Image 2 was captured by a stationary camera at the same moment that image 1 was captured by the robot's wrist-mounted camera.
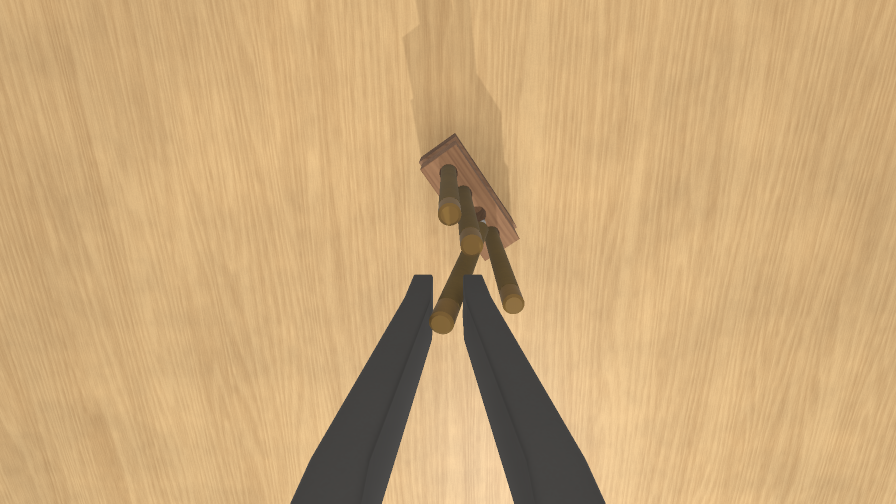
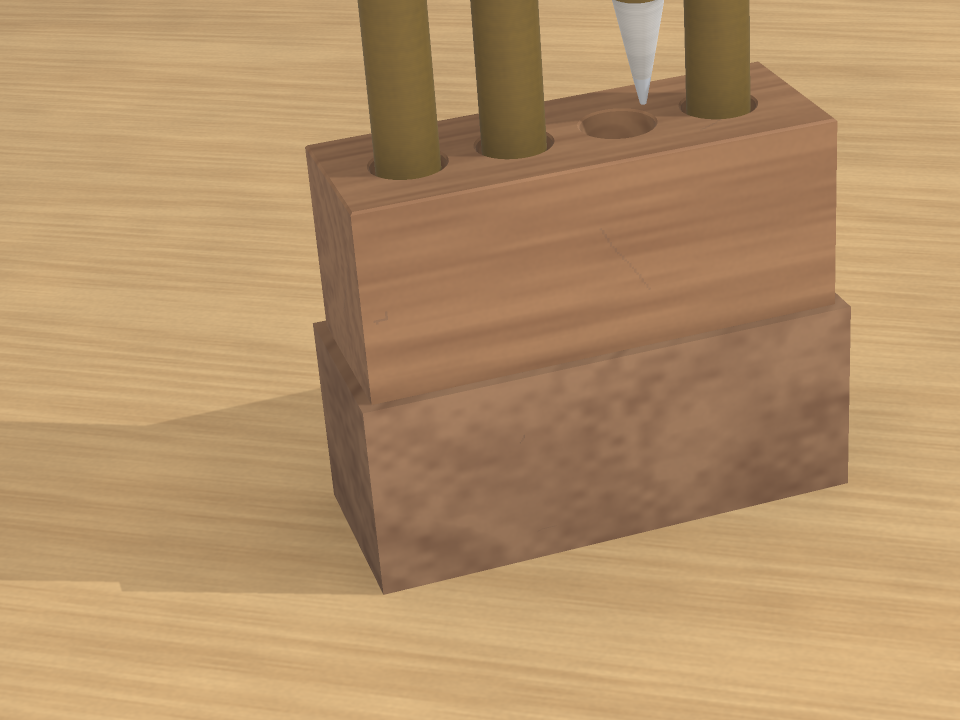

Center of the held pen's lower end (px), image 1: [484, 220]
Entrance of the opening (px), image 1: [477, 214]
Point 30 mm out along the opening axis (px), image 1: [481, 229]
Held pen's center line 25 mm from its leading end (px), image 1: [478, 233]
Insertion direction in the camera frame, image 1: [0.00, -0.31, 0.95]
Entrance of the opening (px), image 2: [617, 123]
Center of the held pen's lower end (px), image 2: [643, 102]
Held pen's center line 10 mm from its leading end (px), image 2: [640, 37]
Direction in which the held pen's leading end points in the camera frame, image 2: [0.09, 0.76, 0.64]
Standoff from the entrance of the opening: 1.4 mm
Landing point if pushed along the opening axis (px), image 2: [643, 113]
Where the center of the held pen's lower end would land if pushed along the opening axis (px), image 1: [484, 219]

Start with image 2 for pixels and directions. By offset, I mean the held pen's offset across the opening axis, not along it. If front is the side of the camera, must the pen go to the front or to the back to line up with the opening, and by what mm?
To the front, 3.1 mm.

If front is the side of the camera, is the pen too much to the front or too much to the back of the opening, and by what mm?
Too much to the back, 3.1 mm.

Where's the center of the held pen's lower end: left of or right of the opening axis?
Right

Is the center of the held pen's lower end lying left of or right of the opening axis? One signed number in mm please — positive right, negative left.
3.5

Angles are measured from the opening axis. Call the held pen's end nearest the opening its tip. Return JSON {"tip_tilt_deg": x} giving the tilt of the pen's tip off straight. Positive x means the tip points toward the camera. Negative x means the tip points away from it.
{"tip_tilt_deg": -11}

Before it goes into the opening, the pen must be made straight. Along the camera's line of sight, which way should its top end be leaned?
Away from the camera
